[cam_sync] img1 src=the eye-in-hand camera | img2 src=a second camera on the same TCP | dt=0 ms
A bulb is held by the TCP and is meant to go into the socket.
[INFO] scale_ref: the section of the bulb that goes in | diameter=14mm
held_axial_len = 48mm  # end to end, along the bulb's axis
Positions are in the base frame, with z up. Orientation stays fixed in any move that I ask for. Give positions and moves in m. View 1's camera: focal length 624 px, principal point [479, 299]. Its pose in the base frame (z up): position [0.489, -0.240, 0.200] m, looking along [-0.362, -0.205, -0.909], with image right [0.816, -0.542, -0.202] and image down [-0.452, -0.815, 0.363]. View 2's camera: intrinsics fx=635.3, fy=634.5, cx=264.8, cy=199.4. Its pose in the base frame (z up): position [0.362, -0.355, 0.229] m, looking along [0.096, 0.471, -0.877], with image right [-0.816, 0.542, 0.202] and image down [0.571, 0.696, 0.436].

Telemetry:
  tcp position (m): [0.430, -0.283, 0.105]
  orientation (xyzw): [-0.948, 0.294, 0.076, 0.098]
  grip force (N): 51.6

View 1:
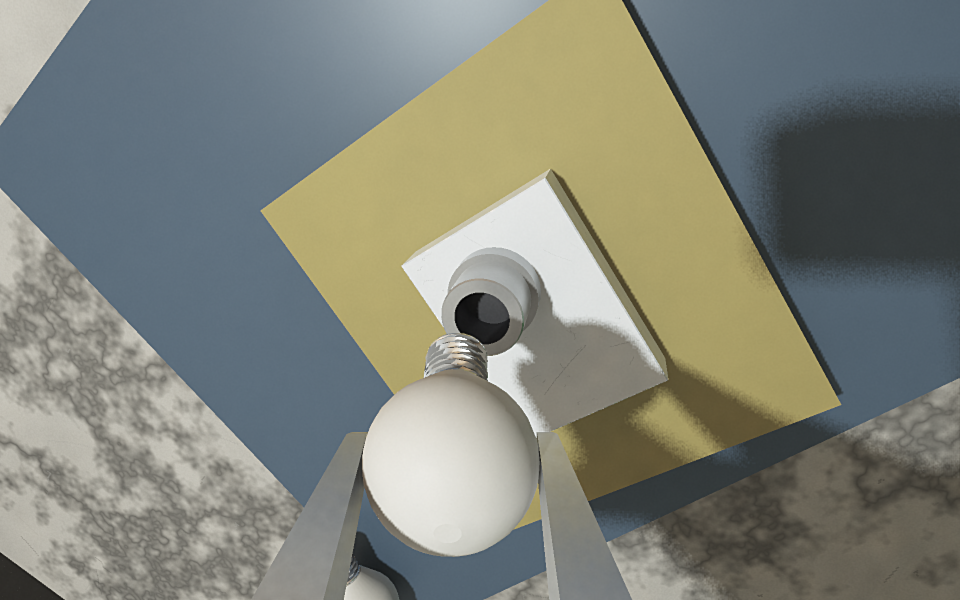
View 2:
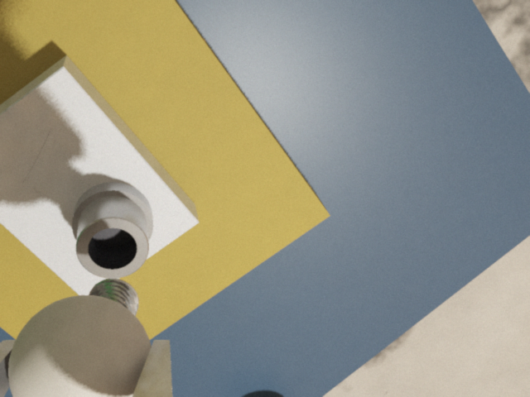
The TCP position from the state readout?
[0.430, -0.283, 0.105]
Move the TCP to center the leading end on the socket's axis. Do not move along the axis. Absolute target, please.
[0.430, -0.285, 0.105]
